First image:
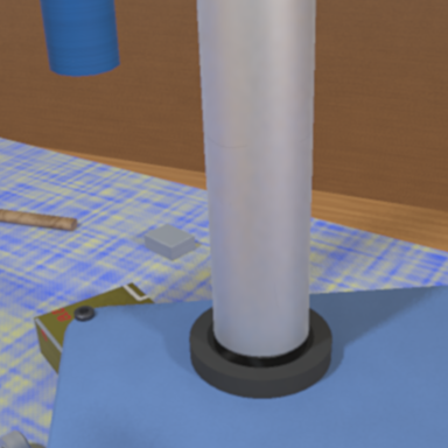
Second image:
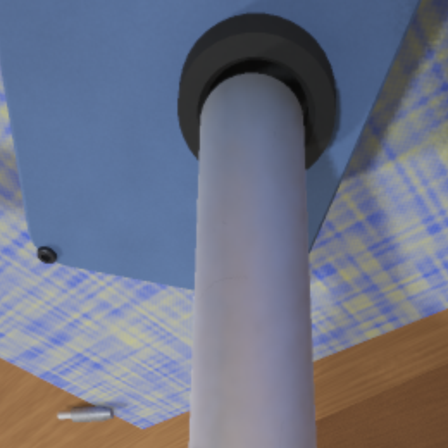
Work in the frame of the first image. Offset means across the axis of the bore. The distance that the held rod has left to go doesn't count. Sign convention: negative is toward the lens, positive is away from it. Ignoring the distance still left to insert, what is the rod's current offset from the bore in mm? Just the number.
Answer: -1
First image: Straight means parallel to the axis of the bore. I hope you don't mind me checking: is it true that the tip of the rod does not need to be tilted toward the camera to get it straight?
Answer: Yes
